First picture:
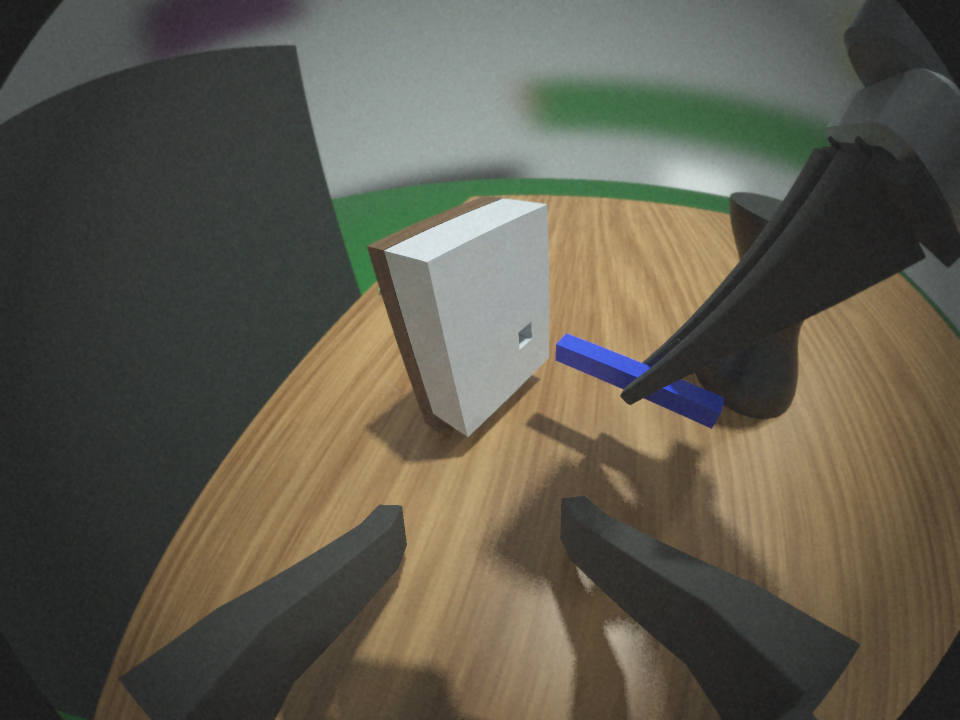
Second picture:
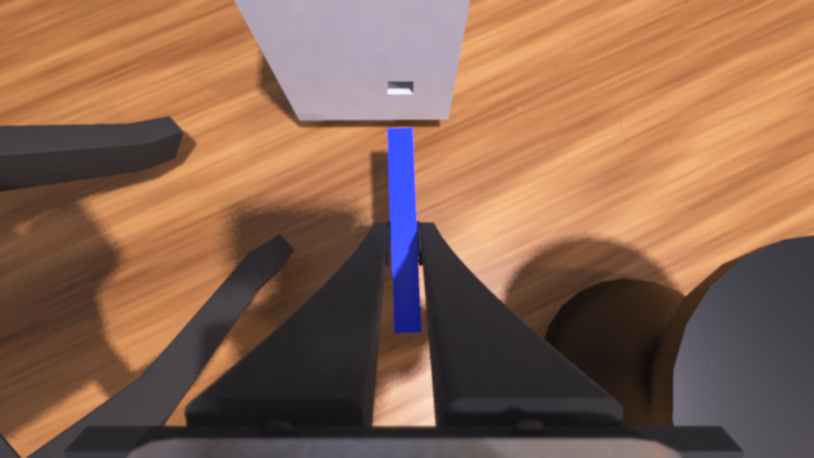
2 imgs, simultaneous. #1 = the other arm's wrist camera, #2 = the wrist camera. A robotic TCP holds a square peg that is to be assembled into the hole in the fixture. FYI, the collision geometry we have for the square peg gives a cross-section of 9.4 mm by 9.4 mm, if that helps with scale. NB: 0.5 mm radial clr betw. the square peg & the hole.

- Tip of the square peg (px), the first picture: [560, 346]
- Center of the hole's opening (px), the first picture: [525, 335]
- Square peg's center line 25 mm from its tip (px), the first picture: [610, 367]
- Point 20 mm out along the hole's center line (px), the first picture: [560, 350]
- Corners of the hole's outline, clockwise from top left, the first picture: [518, 332], [531, 321], [531, 338], [519, 349]
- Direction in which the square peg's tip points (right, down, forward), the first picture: [-0.77, -0.36, 0.53]
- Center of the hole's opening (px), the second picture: [400, 88]
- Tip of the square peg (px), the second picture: [399, 133]
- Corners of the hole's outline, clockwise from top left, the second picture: [386, 81], [413, 81], [413, 94], [387, 94]
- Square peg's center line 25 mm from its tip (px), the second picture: [402, 195]
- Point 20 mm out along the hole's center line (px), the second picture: [400, 135]
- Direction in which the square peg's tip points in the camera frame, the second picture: [-0.04, -0.98, 0.18]
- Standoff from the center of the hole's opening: 20.0 mm
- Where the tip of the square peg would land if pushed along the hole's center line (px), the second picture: [400, 85]
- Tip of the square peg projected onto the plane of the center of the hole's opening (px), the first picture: [525, 332]
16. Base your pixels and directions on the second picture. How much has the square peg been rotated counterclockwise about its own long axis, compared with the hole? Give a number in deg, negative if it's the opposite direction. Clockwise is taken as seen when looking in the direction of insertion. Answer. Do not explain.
-0.8
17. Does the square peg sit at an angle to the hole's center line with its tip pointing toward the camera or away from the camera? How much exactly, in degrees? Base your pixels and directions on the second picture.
0.9° toward
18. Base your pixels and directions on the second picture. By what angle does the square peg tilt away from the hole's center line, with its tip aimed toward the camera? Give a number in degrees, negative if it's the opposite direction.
0.9
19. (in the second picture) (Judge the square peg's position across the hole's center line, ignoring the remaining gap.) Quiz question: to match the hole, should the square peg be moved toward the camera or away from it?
Away from it
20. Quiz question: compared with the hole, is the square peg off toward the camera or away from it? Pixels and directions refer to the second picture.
Toward it
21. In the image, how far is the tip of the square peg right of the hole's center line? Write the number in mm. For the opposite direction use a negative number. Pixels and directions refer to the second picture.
-0.1
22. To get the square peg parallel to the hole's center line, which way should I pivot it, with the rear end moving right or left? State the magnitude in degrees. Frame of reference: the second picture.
2.3° left
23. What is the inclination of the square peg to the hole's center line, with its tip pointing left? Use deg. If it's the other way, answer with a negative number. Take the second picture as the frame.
2.3
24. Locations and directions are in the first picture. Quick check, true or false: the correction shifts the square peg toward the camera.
False
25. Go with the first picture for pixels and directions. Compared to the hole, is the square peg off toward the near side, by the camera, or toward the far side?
Toward the near side, 1.5 mm.
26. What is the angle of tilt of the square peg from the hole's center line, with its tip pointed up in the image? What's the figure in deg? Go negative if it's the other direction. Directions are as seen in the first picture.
-0.8
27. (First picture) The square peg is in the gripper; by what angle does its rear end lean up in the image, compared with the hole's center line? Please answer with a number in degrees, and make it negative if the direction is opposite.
0.8
